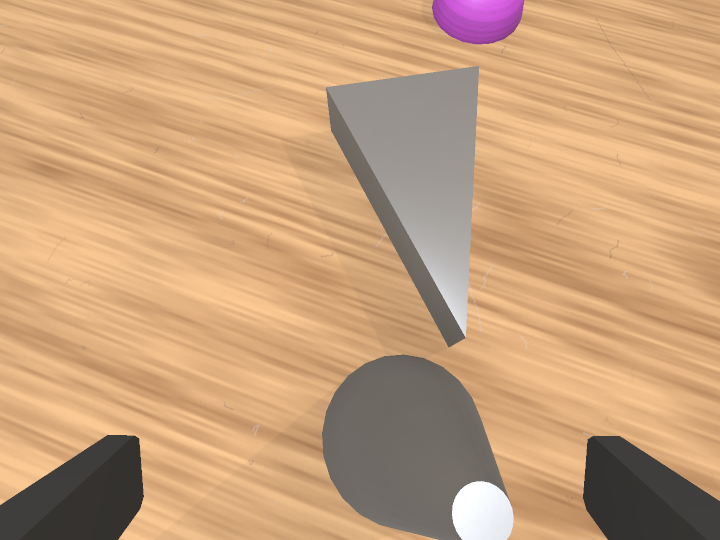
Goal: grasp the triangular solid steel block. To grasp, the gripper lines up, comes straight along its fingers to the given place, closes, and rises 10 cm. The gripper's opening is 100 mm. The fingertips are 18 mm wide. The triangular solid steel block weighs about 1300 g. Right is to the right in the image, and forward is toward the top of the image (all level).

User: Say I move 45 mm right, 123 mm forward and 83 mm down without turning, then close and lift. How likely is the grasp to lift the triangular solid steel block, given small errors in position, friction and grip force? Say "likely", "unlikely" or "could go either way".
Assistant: could go either way

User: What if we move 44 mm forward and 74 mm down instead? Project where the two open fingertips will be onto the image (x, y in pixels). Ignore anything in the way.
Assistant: (246, 328) and (478, 328)

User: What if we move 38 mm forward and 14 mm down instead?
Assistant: (188, 314) and (537, 314)

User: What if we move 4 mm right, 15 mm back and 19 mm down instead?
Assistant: (184, 521) and (573, 522)

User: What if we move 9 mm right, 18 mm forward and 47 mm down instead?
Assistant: (244, 390) and (532, 390)

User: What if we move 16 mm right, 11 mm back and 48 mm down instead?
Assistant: (259, 482) and (564, 482)
